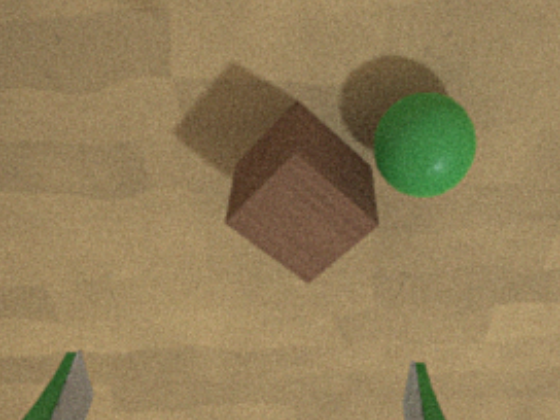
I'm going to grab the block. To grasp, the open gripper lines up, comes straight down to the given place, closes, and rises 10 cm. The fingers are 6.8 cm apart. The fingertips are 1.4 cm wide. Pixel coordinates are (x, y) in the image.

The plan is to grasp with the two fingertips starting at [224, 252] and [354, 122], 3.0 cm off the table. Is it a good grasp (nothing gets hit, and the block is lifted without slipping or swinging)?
Yes.
